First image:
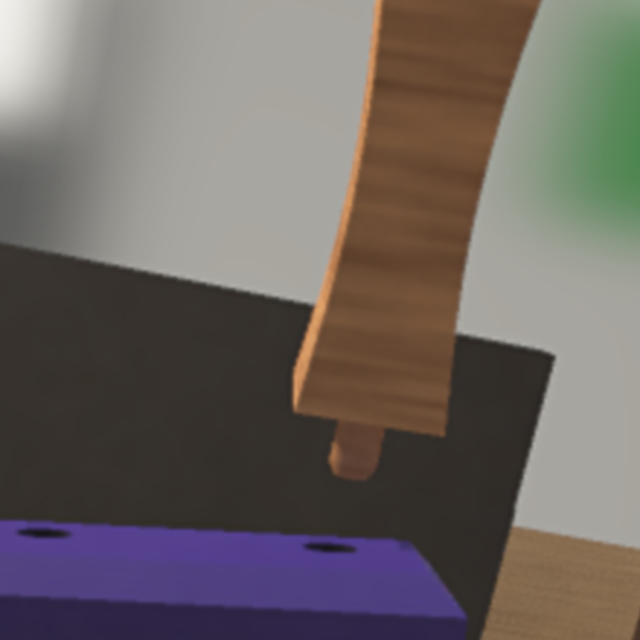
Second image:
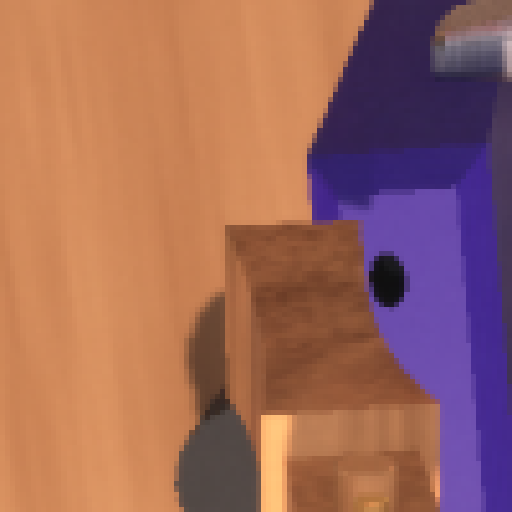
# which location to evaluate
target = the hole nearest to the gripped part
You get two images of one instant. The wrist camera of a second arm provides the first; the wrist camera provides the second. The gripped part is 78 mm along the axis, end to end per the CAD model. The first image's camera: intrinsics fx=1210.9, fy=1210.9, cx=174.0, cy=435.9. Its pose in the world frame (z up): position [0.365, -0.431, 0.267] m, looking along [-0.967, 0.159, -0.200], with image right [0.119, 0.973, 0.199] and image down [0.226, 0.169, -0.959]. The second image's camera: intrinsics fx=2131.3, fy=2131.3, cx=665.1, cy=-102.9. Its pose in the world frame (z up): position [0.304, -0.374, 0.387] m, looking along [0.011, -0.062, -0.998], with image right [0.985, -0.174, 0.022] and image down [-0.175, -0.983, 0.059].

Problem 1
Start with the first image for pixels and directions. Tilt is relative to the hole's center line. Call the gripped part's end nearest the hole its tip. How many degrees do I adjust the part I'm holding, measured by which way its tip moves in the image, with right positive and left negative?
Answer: 6°
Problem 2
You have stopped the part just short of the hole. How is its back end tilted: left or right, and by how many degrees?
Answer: Right, 6°
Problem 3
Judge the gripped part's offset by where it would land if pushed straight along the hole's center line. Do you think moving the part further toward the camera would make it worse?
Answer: No
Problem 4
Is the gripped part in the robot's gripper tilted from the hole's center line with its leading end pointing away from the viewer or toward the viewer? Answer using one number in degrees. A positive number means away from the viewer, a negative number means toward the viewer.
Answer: 12
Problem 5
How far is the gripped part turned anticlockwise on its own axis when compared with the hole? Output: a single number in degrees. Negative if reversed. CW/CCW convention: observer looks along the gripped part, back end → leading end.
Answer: -5
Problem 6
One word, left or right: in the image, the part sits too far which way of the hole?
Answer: right
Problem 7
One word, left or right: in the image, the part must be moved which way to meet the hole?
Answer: left
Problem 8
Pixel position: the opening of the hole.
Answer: (330, 547)
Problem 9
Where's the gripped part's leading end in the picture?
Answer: (350, 475)
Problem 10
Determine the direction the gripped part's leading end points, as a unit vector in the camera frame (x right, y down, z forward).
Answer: [-0.13, 0.90, 0.42]
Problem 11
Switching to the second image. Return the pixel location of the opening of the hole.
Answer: (387, 280)
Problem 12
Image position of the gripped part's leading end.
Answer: (286, 280)
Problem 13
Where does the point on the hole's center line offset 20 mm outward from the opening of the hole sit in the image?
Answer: (354, 408)
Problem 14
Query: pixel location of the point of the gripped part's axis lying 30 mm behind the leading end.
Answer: (330, 442)
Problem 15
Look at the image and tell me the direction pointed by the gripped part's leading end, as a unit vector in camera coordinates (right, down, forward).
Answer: [-0.25, -0.11, 0.96]
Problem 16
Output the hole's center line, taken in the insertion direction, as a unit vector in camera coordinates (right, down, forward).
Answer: [-0.03, -0.20, 0.98]
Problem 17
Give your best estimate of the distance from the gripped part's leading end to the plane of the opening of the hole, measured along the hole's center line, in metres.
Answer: 0.004 m
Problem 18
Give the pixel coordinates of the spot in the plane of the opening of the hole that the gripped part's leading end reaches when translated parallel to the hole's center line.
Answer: (295, 257)
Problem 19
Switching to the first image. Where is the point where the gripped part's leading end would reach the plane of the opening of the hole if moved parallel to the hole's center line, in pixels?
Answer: (346, 526)
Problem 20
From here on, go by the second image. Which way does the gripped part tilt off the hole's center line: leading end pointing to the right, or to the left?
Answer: left
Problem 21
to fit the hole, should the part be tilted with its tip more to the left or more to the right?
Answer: right
